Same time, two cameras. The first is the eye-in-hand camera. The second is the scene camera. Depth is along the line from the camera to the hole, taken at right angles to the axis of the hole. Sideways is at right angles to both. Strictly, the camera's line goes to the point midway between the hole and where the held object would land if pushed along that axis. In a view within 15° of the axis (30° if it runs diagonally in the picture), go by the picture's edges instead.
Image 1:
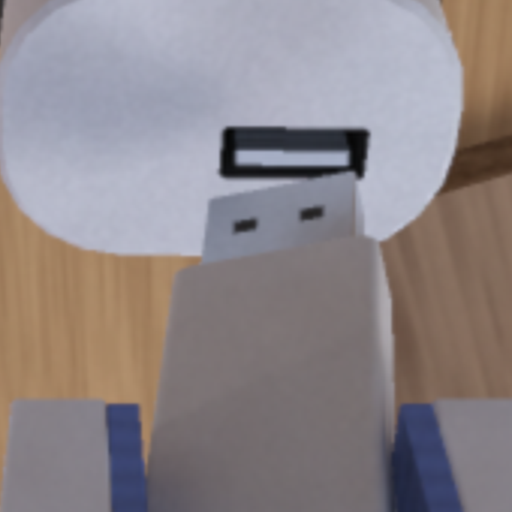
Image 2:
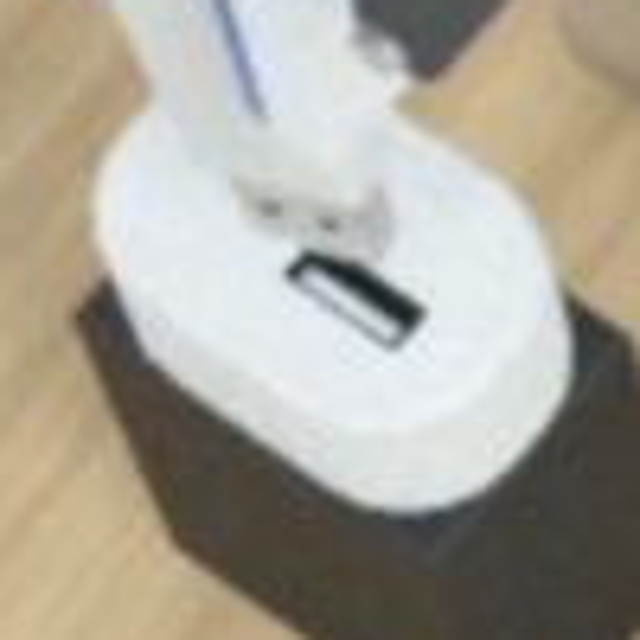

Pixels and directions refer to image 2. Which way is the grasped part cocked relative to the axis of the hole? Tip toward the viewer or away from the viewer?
toward
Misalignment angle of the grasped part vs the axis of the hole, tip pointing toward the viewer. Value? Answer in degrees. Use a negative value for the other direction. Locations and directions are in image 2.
5
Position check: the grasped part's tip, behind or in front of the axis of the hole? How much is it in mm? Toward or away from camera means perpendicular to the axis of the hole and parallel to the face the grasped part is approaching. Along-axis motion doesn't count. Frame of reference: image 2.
behind, 1 mm
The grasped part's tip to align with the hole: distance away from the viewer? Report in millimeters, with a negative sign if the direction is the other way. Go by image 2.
-1
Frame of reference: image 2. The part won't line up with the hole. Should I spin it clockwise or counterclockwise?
Spin it 17° clockwise.
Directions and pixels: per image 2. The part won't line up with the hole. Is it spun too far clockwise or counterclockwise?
It's spun 17° too far counterclockwise.
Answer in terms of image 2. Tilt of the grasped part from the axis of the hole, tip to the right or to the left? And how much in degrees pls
right, 3°
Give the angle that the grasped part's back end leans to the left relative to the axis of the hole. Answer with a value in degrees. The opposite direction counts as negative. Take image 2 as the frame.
3
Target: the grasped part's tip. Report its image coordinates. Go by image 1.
[286, 207]
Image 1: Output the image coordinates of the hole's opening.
[293, 153]
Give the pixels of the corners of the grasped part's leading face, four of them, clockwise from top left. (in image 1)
[207, 197], [354, 169], [365, 217], [220, 243]
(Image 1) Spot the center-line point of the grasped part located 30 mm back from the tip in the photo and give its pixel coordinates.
[274, 428]
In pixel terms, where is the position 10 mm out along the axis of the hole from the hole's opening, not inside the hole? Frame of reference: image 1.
[303, 214]
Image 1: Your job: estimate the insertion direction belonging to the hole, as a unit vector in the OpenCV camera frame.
[0.04, -0.63, 0.78]
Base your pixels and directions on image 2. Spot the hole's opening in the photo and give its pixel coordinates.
[355, 293]
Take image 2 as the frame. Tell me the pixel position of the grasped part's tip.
[327, 228]
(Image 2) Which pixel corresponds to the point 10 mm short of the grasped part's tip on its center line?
[298, 167]
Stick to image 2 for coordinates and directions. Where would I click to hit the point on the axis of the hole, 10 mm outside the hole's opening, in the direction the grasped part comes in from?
[336, 240]
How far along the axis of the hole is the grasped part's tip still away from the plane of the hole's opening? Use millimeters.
10 mm
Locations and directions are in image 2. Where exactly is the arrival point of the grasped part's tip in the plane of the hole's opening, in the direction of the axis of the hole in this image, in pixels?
[345, 279]
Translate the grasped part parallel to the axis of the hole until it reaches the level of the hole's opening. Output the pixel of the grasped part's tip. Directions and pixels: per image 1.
[277, 148]
